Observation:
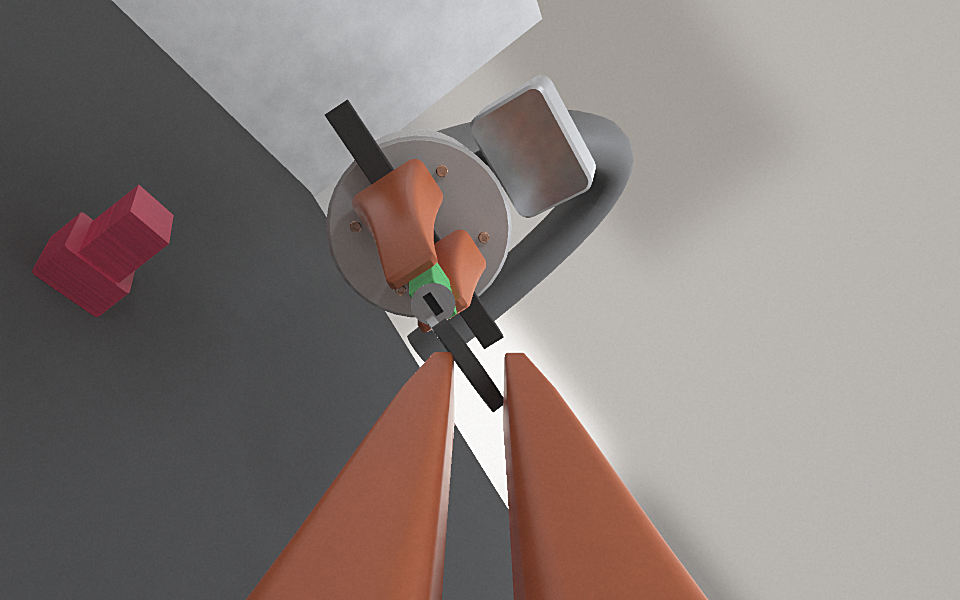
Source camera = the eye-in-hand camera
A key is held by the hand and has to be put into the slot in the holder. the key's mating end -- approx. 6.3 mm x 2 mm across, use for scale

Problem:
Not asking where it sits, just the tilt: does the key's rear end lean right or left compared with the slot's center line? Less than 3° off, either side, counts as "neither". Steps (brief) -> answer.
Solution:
Tip at x=432, y=323
30 mm back along its center line: x=466, y=362
If it were straight, that would be at x=439, y=378
The difference has a component of 28.9 px right
At about 5.17 px/mm, that's 28.9 / 5.17 = 5.6 mm
Its rear end leans asin(5.6 / 30) = 11° that way, so its tip points left
=> right
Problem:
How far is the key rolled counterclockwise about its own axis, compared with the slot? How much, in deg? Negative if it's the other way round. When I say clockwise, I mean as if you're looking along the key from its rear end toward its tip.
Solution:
0
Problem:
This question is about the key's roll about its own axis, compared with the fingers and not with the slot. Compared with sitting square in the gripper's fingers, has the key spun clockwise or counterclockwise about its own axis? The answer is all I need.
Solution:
counterclockwise
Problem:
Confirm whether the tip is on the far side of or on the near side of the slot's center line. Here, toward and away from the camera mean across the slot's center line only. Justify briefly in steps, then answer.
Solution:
Tip at x=432, y=323, slot at x=433, y=304
Gap along the axis ≈ 22.3 mm
Pushed straight in, it lands at x=429, y=295
Its miss has a component of 9.5 px to the near side
Scale that way ≈ 3.43 px/mm
Offset = 9.5 / 3.43 = 2.8 mm
=> near side
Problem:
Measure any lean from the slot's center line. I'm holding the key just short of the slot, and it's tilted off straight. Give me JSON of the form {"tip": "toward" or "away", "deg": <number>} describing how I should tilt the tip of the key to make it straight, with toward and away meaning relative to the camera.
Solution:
{"tip": "toward", "deg": 5}
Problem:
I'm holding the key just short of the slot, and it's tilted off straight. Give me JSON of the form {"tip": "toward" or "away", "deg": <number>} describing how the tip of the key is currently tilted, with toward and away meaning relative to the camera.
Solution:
{"tip": "away", "deg": 5}
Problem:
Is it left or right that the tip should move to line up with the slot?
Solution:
right
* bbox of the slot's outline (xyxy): [422, 291, 443, 316]
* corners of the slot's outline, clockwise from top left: x=422, y=296, x=430, y=291, x=443, y=311, x=435, y=316
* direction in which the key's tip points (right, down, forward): [-0.29, -0.22, 0.93]
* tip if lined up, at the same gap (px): x=437, y=333
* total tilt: 12°
